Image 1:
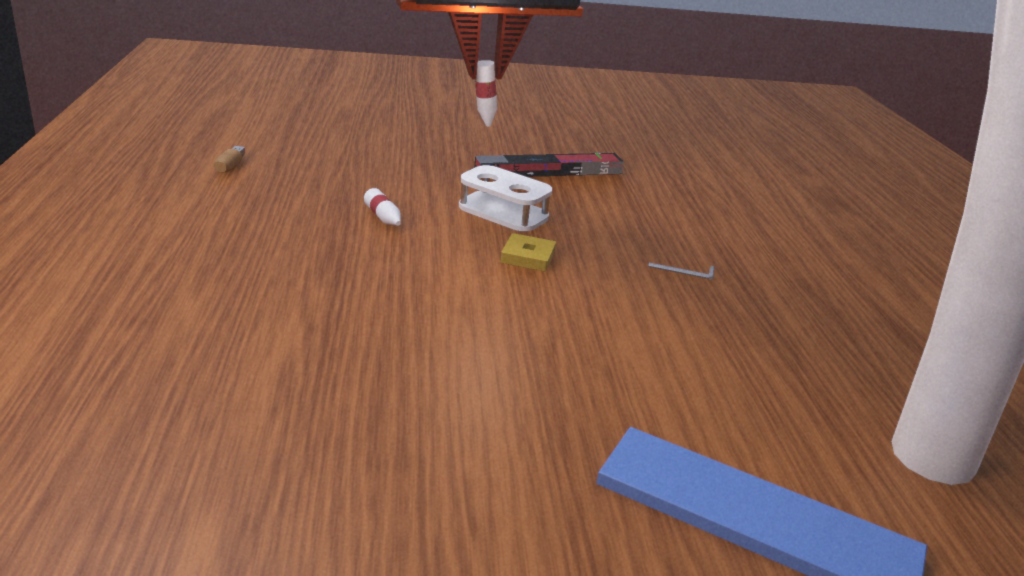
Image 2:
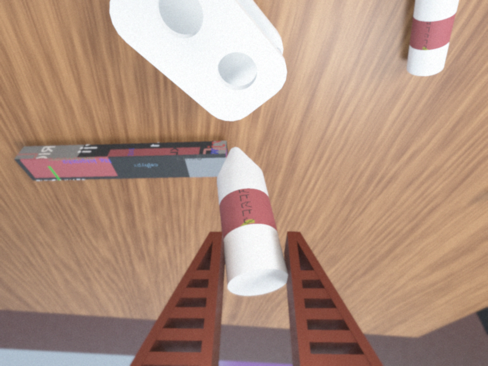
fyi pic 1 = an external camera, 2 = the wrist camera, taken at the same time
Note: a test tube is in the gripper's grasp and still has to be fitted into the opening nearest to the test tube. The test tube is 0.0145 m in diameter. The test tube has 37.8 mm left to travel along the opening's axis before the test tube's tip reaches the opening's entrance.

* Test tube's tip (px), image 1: [488, 125]
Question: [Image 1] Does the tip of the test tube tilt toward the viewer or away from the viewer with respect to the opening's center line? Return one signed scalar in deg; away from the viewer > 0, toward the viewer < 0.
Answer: +2
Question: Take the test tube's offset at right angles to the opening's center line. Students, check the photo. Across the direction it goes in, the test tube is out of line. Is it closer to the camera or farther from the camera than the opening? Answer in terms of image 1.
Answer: Farther
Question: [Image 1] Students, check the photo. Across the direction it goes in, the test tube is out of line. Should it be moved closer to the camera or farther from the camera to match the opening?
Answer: Closer
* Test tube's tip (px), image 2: [235, 151]
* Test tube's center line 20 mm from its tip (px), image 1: [486, 99]
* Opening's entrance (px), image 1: [487, 177]
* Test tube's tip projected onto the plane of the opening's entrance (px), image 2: [238, 91]
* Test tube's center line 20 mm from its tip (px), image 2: [243, 196]
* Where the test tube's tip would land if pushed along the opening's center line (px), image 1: [484, 173]
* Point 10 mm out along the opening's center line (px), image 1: [488, 165]
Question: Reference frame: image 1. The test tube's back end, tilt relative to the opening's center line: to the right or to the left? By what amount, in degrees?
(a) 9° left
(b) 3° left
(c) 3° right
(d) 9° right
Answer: a
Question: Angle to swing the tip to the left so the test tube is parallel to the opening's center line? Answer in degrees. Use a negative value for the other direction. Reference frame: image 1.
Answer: +9
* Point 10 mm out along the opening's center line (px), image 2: [236, 85]
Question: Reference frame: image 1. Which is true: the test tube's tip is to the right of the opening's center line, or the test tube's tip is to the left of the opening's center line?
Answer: Left
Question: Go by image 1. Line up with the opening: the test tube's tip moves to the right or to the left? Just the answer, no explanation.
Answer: Right
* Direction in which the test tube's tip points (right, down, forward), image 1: [0.06, 0.85, 0.52]
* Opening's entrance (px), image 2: [237, 72]
